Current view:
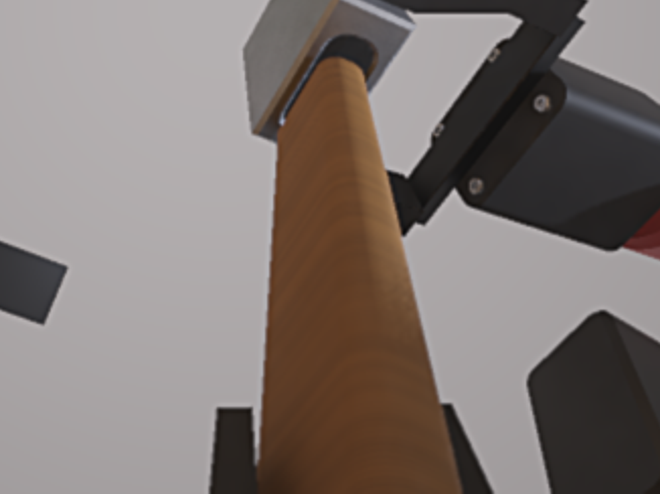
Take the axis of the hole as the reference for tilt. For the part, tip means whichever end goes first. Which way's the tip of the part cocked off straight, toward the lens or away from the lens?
Away
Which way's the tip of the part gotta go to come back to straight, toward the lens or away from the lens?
Toward
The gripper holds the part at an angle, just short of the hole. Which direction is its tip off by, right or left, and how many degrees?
Right, 6 degrees
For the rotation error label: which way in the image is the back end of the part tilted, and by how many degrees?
Left, 6°
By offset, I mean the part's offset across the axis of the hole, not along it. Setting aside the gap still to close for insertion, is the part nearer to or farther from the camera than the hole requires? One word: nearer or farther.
farther
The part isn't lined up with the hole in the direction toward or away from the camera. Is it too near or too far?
Too far
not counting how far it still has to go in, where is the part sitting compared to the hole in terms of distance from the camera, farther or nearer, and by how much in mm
farther, 4 mm
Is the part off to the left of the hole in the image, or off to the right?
It's off to the left.
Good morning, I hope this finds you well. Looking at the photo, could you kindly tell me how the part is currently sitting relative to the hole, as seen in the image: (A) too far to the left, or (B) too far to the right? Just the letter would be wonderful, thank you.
A
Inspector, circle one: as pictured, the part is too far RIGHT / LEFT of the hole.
Left
